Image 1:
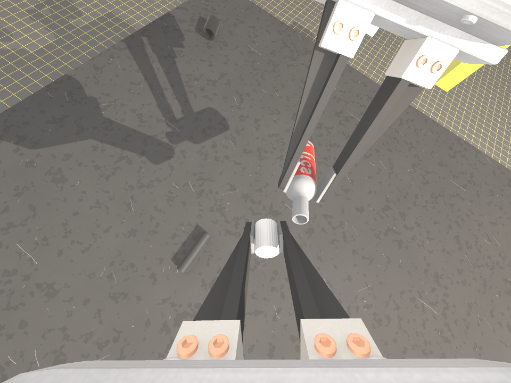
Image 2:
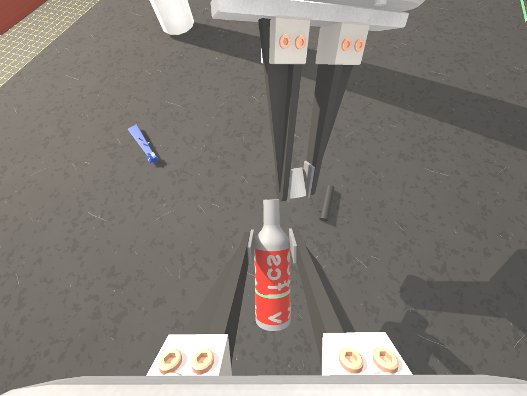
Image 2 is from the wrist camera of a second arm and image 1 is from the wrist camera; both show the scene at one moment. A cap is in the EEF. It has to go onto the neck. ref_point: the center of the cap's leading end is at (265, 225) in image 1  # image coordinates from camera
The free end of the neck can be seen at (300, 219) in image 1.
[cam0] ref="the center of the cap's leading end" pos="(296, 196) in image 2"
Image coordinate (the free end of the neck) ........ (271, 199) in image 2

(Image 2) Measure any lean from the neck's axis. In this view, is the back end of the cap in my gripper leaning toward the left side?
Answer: Yes
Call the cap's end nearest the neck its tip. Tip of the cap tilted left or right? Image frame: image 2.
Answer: Right
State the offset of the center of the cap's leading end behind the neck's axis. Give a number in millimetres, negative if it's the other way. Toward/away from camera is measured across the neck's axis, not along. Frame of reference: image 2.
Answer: 17.3
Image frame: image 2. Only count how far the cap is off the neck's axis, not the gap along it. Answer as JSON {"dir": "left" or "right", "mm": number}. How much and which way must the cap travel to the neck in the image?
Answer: {"dir": "left", "mm": 18.4}
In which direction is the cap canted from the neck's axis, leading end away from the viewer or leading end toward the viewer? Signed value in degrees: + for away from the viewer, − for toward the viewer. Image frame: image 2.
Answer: 5.0
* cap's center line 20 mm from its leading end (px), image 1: (267, 249)
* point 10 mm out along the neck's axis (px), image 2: (271, 185)
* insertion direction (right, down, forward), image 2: [0.02, 1.00, 0.02]
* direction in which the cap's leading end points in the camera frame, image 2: [0.17, 0.98, 0.09]
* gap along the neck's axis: 1.4 mm
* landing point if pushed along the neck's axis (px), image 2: (296, 198)
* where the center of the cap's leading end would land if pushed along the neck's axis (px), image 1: (266, 223)
